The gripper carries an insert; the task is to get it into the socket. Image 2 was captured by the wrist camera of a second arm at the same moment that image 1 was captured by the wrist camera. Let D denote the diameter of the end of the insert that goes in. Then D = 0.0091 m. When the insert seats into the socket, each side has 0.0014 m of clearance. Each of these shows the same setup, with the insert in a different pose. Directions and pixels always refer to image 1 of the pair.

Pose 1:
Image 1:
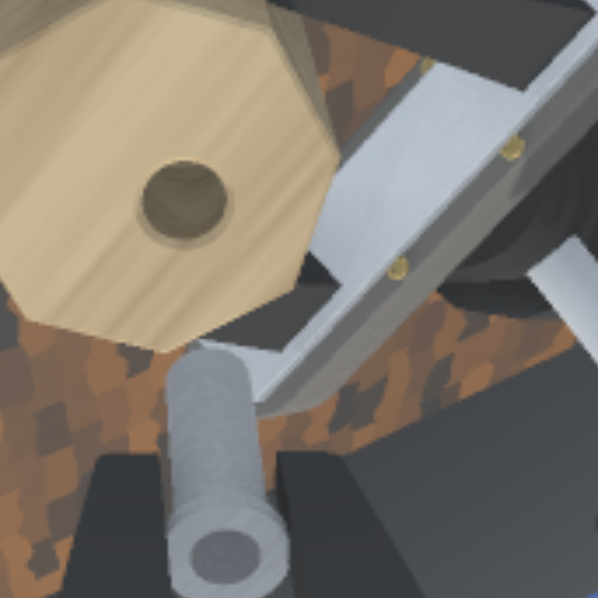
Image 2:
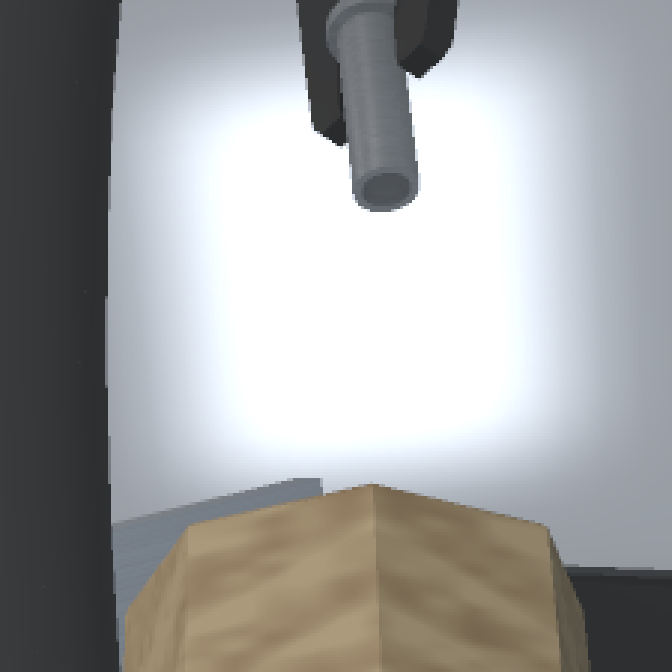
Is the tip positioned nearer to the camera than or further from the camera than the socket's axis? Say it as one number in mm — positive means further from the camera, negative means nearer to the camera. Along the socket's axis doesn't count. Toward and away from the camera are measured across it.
-5.9
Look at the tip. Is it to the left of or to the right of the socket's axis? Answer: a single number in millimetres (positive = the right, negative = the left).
1.1

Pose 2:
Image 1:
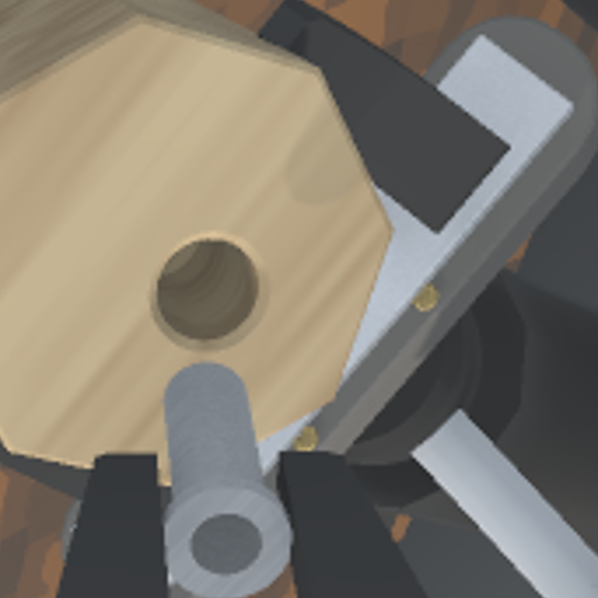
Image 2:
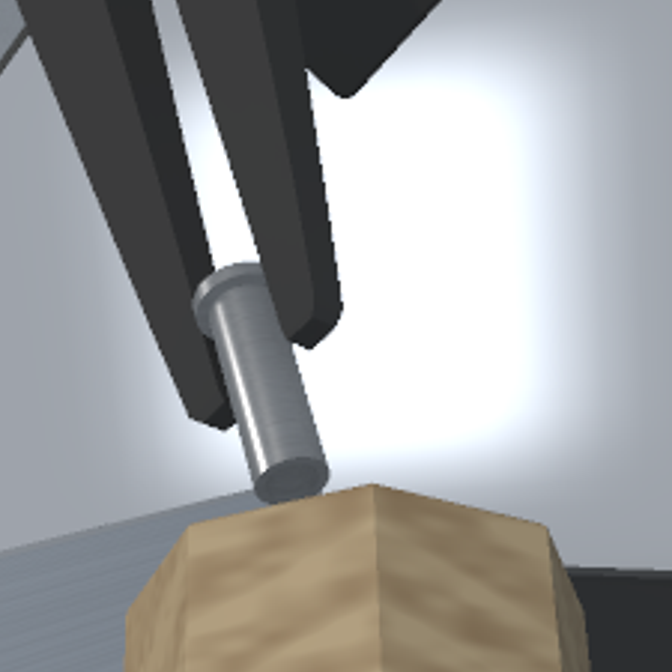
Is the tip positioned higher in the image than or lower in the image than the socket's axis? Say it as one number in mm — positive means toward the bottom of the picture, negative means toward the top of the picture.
8.5
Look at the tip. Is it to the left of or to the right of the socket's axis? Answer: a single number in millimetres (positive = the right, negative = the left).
-3.2
